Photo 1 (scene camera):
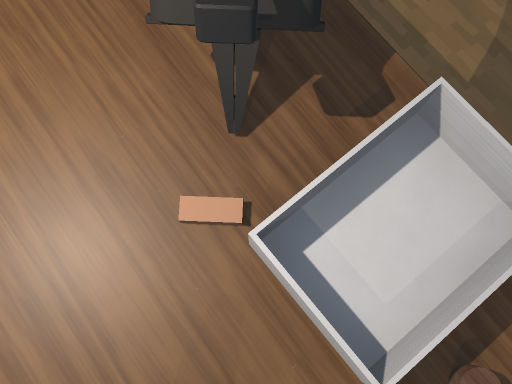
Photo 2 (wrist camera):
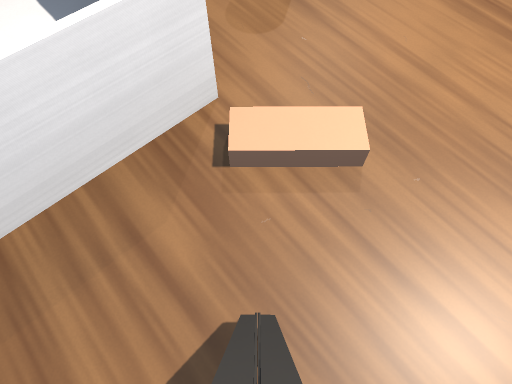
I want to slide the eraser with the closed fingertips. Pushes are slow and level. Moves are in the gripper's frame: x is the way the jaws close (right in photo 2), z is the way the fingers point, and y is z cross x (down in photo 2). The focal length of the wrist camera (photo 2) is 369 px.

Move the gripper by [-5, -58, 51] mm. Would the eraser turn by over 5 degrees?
Yes
